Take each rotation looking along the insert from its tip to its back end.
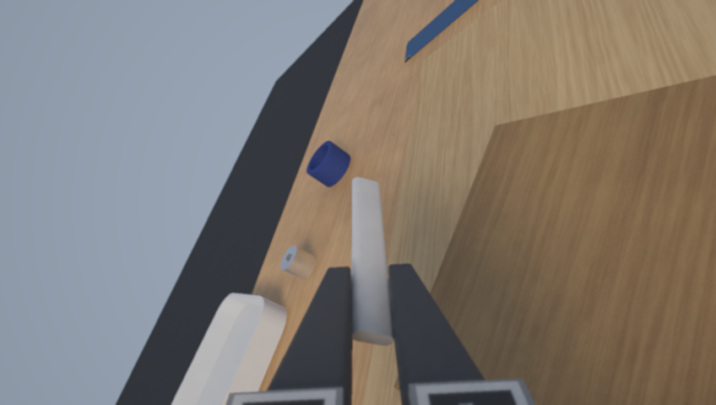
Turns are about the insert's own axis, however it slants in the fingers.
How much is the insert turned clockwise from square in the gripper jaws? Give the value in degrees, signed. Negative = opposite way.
-21
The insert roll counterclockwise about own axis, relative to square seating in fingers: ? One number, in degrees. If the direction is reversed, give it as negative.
21
